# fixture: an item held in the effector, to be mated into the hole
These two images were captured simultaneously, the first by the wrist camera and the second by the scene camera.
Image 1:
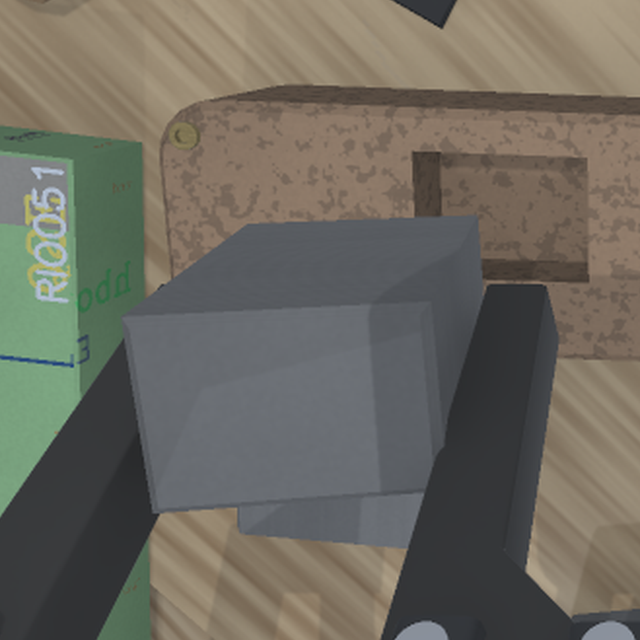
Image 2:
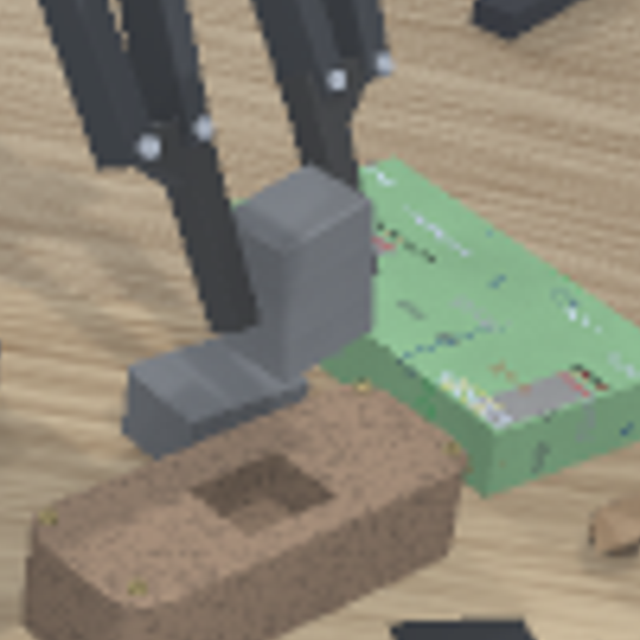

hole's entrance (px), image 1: (501,218)
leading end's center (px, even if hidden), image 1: (374,293)
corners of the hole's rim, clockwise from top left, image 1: (411,151), (587,157), (589,283), (417,277)
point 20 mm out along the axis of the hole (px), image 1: (461,249)
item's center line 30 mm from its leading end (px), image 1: (307,385)
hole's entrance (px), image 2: (262,493)
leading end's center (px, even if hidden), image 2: (297,340)
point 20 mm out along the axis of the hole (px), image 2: (274,418)
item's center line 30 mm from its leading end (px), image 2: (296,228)
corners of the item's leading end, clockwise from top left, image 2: (228,347), (309,298), (366,332), (286,383)
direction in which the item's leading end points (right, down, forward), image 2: [0.03, 0.83, 0.56]
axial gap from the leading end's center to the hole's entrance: 37.7 mm
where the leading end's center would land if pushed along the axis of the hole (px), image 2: (276,482)
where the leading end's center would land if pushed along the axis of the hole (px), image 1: (468,225)
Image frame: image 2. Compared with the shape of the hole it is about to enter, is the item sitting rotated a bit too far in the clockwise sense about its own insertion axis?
No
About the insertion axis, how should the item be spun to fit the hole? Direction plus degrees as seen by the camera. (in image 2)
CW 2.1°
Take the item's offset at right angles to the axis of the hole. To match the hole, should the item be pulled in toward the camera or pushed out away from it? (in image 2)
Pulled in
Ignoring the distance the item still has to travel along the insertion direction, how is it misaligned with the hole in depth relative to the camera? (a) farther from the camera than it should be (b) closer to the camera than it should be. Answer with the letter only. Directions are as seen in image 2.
a
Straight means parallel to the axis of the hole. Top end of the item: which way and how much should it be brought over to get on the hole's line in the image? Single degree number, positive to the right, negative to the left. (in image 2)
7.3°
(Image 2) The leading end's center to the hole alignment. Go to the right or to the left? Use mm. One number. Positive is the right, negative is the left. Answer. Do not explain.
-2.6
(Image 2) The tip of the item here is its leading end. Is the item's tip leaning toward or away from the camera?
It's leaning away from the camera.
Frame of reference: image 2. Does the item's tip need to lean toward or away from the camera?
It needs to lean toward the camera.
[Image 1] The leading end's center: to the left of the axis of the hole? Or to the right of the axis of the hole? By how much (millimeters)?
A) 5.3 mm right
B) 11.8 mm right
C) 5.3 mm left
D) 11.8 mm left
C
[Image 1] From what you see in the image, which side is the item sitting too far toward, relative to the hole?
The left
